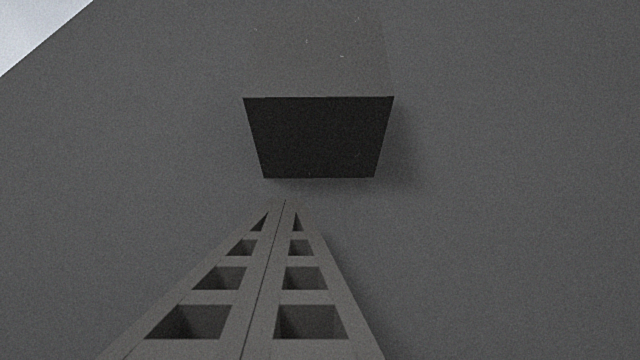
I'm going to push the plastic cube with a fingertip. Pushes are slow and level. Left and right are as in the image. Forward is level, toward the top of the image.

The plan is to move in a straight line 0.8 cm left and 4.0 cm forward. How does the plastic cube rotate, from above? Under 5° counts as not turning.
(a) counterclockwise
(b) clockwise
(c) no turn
b
